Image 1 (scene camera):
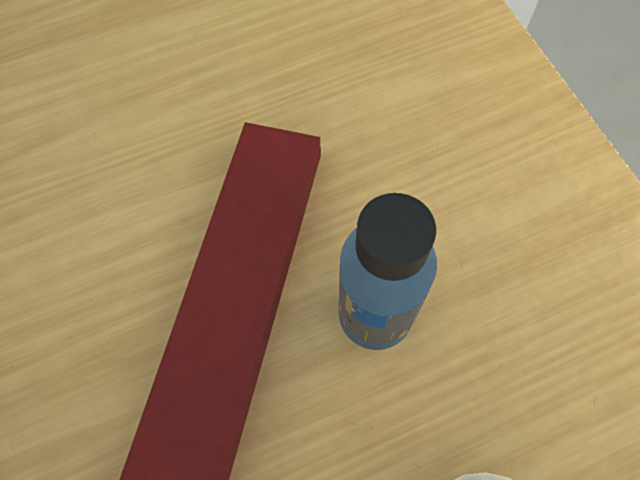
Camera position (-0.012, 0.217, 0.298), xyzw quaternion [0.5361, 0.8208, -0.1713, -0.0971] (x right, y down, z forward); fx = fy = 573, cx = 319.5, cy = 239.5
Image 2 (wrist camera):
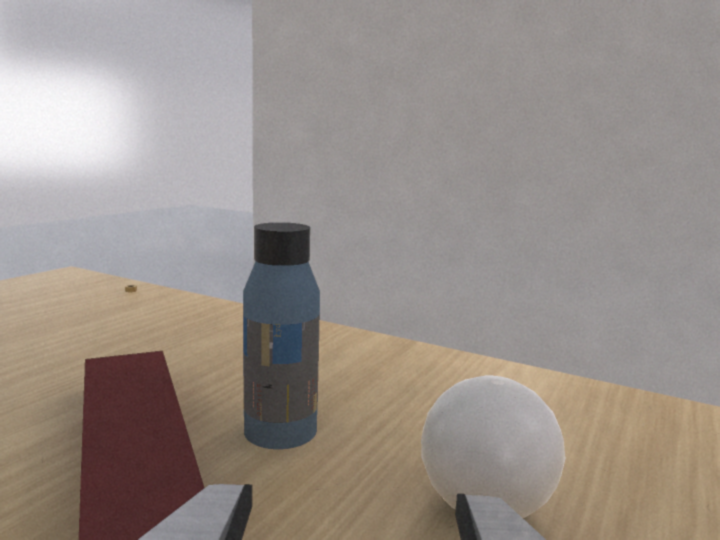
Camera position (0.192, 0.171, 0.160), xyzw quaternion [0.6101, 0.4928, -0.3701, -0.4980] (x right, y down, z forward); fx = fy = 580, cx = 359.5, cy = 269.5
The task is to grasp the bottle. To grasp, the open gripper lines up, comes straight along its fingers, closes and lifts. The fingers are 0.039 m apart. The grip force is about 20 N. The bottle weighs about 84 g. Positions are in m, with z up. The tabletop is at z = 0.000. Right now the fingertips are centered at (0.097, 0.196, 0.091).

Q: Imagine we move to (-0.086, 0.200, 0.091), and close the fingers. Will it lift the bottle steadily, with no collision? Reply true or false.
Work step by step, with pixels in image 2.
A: Open fingertips: (235, 270) and (314, 273)
Their height above the table: 0.091 m
Way in: clear.
The fingers overlap it by 0.005 m from their tips.
They meet a corner or a slope.
That's too steep for friction to hold.
Answer: false

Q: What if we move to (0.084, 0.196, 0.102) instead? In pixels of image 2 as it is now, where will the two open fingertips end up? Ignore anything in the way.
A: (247, 413) and (433, 421)

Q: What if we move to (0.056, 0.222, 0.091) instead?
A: (340, 393) and (485, 399)

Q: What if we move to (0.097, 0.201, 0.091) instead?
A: (278, 491) and (478, 500)

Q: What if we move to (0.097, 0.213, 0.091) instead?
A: (335, 485) and (531, 493)

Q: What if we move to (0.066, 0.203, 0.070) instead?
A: (269, 491) and (422, 498)
